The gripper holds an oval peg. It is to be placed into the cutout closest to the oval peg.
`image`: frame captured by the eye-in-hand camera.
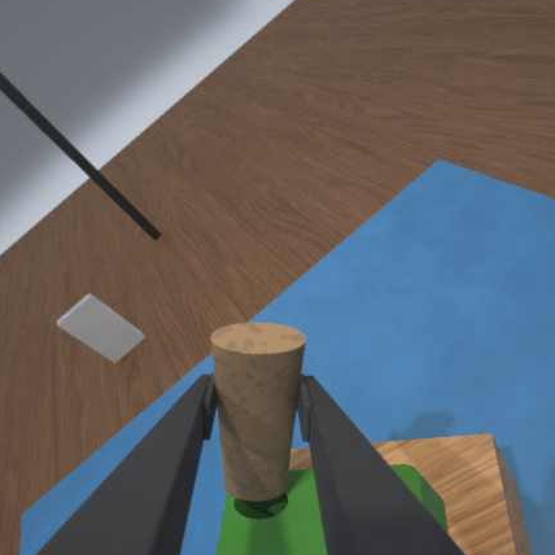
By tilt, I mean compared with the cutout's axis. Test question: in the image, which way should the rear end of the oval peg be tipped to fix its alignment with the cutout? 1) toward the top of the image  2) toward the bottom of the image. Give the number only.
2
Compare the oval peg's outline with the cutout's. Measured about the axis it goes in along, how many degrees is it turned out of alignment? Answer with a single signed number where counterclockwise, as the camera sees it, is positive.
+10 degrees
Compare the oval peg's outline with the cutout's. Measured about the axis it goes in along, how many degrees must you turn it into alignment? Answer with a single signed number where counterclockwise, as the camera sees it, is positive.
-10 degrees
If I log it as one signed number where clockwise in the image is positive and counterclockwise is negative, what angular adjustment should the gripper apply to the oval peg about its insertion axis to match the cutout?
10°
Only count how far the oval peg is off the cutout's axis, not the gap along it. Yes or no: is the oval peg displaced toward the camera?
Yes
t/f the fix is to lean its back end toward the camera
false
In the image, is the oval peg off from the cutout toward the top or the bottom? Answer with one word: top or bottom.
top
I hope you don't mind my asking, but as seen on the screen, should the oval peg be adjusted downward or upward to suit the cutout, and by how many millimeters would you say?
Downward, 4.7 mm
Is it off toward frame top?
Yes
